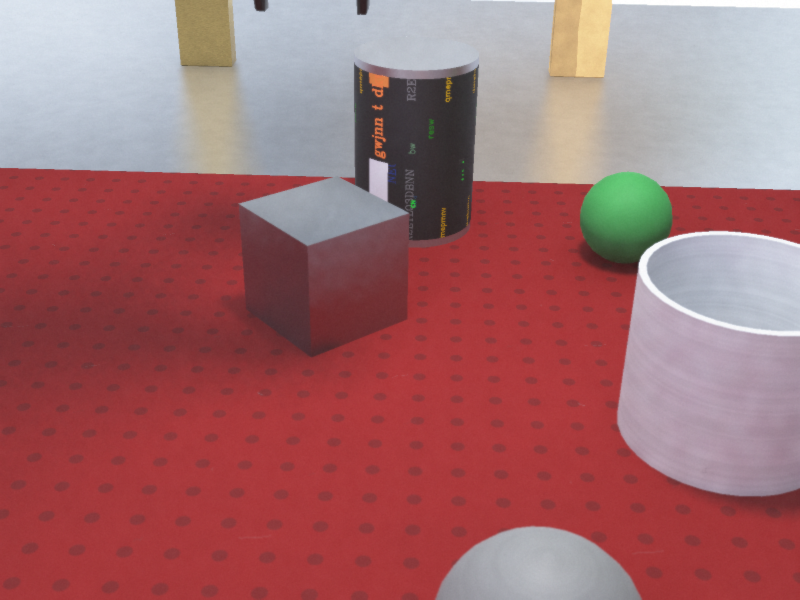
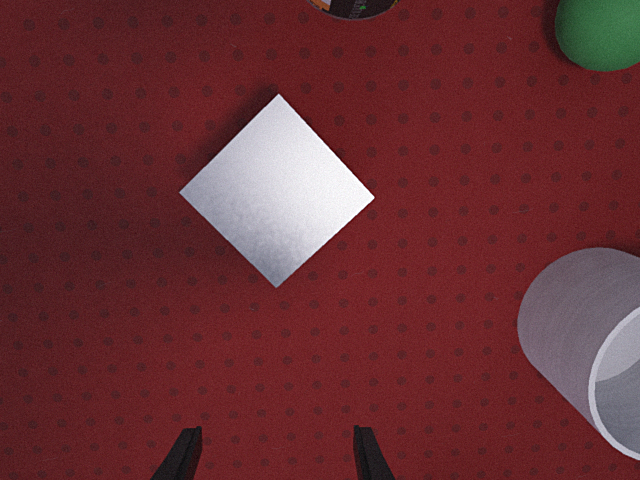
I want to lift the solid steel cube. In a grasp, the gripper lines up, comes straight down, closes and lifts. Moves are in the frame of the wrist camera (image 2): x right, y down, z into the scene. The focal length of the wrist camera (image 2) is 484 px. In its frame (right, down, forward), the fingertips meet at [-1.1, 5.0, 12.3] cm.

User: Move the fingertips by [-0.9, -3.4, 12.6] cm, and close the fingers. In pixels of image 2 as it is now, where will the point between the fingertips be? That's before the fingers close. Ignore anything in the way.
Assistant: [281, 271]

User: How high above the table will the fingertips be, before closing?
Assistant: 4.1 cm

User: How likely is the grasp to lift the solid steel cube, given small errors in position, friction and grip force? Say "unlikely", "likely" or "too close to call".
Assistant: unlikely
